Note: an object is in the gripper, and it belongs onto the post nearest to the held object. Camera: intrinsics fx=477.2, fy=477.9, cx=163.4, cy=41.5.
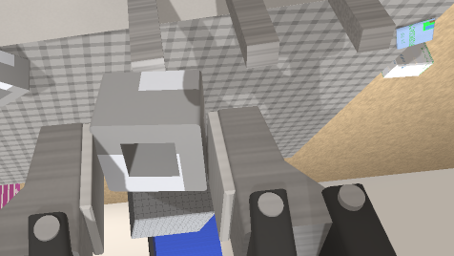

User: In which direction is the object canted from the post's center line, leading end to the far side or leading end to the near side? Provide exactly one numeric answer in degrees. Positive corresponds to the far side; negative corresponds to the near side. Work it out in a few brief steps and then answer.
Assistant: If it were straight, the object would be seen about 50° from end-on
It's seen about 47° from end-on
Its rear end leans 50 - 47 = 3° to the near side, so its leading end points to the far side
Answer: 3

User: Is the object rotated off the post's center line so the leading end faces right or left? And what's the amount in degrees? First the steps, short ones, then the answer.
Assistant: Leading end at (157, 105)
10 mm back along its center line: (153, 136)
If it were straight, that would be at (160, 137)
The difference has a component of 7.1 px left
At about 4.23 px/mm, that's 7.1 / 4.23 = 1.7 mm
Its rear end leans asin(1.7 / 10) = 10° that way, so its leading end points right
Answer: Right, 10 deg

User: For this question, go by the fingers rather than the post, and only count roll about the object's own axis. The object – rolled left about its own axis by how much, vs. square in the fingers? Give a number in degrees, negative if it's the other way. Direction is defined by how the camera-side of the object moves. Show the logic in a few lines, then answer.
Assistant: Across its leading end, its midline runs from (111, 106) to (204, 104)
Square in the fingers, that would run from (110, 104) to (204, 106)
So it's rolled about 5° left
Answer: 5

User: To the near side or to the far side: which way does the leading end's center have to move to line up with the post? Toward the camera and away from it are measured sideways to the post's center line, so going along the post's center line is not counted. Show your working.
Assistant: Leading end at (157, 105), post at (149, 71)
Gap along the axis ≈ 13.1 mm
Pushed straight on, it lands at (153, 68)
Its miss has a component of 2.3 px to the near side
Scale that way ≈ 2.57 px/mm
Offset = 2.3 / 2.57 = 0.9 mm
Answer: Far side

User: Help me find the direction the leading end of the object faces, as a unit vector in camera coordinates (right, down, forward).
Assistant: [0.08, -0.63, 0.77]
